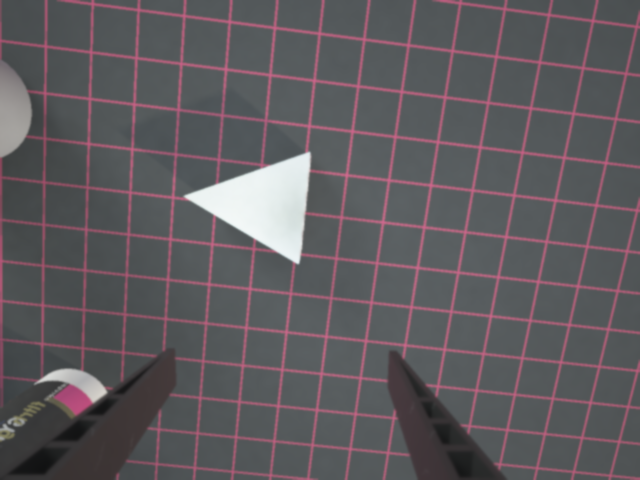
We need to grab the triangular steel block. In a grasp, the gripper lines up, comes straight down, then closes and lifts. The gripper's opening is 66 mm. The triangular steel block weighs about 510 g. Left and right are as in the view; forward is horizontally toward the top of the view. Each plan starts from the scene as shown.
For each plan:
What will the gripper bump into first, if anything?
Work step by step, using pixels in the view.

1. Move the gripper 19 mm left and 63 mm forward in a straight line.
Path of the gripper's tip: (282, 367) to (213, 162)
Height above the table: 130 mm to 130 mm
Nothing is in the way.
Answer: Nothing

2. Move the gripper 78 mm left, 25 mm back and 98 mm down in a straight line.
Path of the gripper's tip: (282, 367) to (164, 325)
Height above the table: 130 mm to 32 mm
Nothing is in the way.
Answer: Nothing
